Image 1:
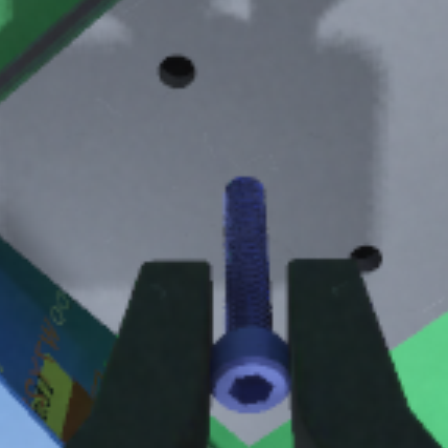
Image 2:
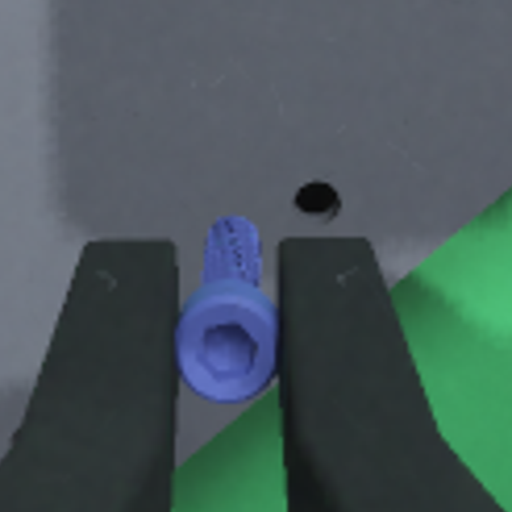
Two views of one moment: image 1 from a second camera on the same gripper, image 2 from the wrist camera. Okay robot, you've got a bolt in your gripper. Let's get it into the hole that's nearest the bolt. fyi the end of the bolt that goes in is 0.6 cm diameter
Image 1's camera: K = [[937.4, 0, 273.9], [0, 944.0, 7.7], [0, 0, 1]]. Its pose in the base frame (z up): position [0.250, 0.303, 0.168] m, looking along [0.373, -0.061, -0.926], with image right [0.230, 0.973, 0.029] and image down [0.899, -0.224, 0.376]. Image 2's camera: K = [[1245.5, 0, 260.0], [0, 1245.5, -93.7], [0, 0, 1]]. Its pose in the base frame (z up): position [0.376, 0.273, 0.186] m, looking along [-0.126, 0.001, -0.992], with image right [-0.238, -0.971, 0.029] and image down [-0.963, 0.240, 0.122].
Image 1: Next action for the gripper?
Swing the bolt's tail end 7 degrees to the near side, pivoting on its tip. Shift the bolt 11.9 mm left and 5.0 mm to the near side. Then slide it straight in.
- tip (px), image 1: x=244, y=191
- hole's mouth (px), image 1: x=176, y=72
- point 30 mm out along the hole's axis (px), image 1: x=162, y=167
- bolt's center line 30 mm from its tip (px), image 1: x=250, y=359
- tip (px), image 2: x=233, y=241
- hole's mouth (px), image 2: x=317, y=204
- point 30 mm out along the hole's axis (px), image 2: x=337, y=302
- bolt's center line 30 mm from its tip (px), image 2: x=228, y=334
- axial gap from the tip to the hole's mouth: 27.1 mm
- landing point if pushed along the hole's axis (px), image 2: x=231, y=162
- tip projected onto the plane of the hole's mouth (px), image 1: x=244, y=103
